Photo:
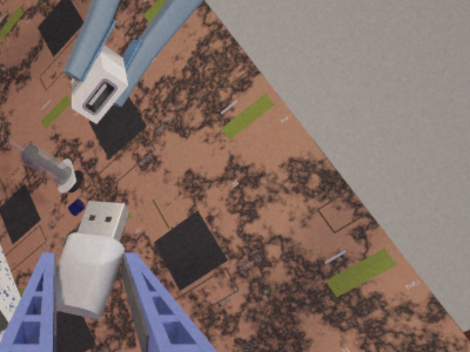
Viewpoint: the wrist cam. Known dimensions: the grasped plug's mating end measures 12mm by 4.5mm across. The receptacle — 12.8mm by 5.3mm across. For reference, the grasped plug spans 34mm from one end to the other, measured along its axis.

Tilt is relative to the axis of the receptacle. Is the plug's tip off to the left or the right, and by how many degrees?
The right, 22°
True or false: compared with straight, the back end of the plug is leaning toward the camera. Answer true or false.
false
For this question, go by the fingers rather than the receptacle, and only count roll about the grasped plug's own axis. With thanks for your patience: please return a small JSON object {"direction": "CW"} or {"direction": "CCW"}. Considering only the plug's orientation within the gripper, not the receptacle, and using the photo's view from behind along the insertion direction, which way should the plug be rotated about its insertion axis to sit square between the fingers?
{"direction": "CW"}
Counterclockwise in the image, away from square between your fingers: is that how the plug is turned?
Yes
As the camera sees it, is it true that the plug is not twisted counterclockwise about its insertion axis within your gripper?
No
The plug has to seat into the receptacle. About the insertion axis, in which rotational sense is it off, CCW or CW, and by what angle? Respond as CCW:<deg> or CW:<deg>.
CW:32
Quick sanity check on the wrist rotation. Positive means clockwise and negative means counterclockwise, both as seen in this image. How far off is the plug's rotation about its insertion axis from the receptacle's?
32°
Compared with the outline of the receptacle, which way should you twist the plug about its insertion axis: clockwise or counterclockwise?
Twist it counterclockwise.
